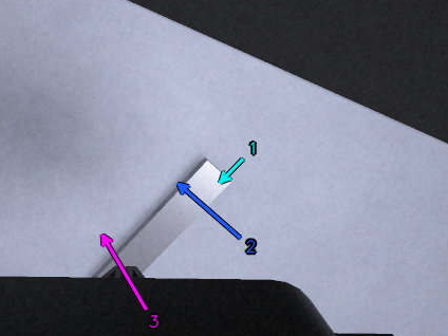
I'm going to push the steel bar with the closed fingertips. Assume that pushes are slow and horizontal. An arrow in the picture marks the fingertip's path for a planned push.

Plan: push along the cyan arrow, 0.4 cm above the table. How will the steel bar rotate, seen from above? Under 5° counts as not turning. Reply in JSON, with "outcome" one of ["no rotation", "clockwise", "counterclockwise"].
{"outcome": "no rotation"}
